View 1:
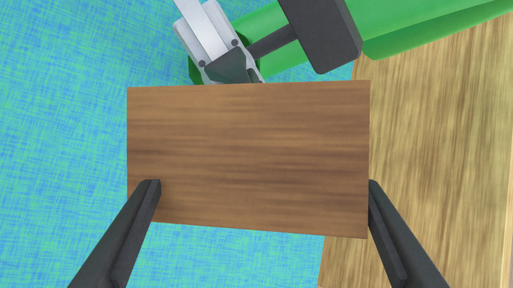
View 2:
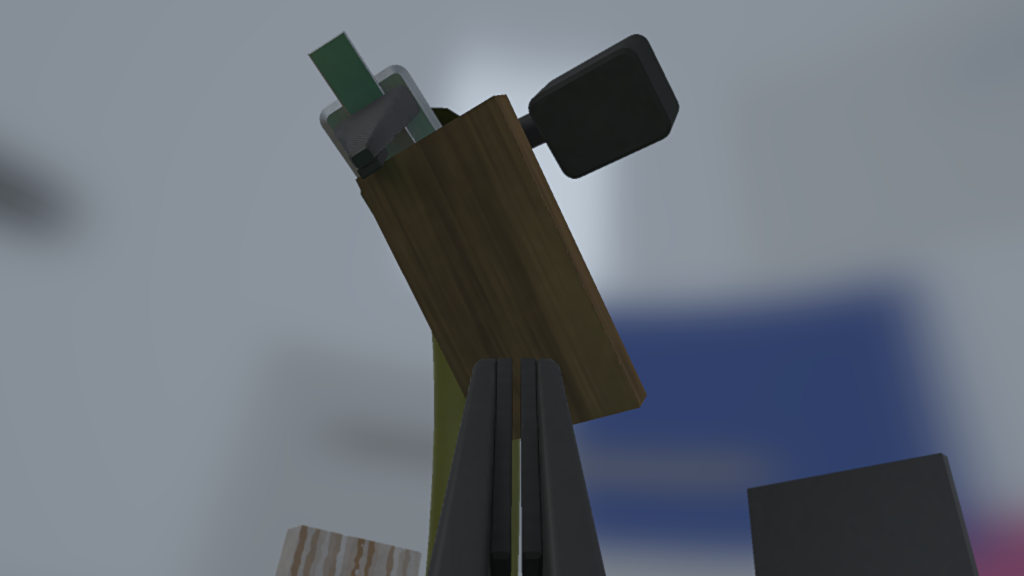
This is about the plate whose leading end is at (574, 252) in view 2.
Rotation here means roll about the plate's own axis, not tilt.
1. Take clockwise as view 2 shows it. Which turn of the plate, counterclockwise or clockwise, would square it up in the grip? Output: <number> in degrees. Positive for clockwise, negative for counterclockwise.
-14
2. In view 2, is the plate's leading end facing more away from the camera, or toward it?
Toward
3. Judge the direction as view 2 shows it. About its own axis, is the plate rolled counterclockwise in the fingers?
No
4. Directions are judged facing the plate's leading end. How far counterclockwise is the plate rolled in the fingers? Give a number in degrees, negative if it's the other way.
-14
